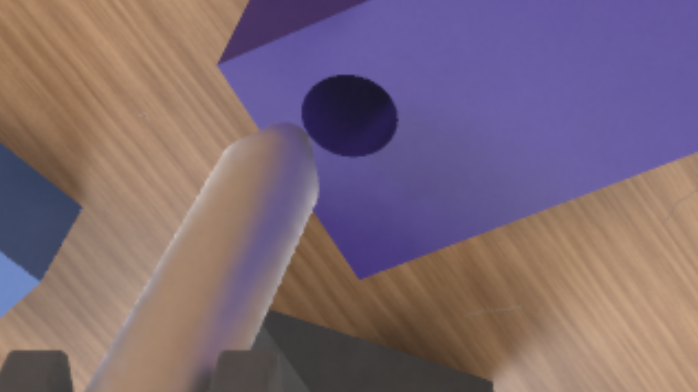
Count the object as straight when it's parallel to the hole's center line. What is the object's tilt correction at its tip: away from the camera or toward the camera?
The tip needs 2° away from the camera.
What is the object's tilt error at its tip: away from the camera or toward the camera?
The tip is off by 2° toward the camera.
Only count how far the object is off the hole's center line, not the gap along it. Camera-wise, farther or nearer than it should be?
Nearer
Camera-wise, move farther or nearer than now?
Farther
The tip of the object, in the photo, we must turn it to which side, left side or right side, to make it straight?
left
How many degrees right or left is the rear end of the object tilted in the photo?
5° left.
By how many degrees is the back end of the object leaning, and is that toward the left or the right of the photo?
5°, toward the left.
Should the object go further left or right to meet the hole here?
right
